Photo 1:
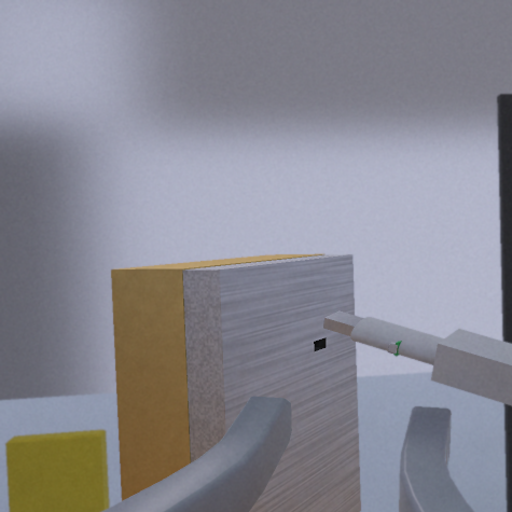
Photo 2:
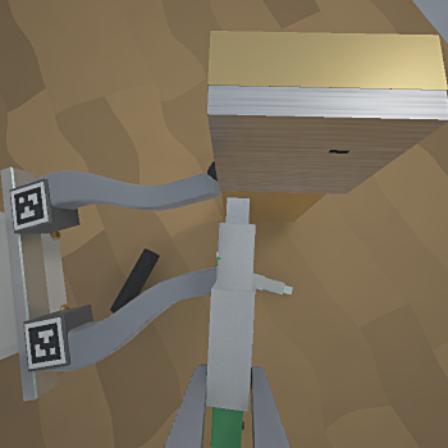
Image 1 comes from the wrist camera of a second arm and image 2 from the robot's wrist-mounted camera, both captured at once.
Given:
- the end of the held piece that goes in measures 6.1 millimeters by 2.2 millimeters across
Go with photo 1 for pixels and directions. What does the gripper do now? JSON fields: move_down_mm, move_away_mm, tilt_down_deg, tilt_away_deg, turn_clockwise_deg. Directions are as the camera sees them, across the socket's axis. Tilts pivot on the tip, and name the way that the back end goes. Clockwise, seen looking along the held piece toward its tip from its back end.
{"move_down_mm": 5.6, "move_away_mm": 33.7, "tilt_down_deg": -15, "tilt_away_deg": -1, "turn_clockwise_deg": 6}
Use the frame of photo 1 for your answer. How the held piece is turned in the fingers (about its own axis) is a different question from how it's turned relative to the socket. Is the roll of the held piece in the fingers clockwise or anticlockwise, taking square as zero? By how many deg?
6° anticlockwise
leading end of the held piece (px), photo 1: [331, 319]
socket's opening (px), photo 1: [320, 344]
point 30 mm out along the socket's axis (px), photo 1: [435, 347]
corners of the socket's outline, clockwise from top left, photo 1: [313, 341], [325, 337], [326, 347], [314, 351]
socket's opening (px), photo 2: [338, 151]
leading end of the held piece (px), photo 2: [238, 198]
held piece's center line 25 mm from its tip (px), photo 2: [234, 288]
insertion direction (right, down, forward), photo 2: [0.03, -0.97, 0.23]
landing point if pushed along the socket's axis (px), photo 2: [240, 134]
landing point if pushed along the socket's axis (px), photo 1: [246, 318]
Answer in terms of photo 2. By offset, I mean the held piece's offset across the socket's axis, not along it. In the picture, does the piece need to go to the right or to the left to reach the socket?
It needs to go to the right.
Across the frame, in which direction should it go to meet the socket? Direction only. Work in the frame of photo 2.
right
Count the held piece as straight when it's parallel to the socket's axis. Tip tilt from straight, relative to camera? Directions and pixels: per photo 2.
14° toward the camera.
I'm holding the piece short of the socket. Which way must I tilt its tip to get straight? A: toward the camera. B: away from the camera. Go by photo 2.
B
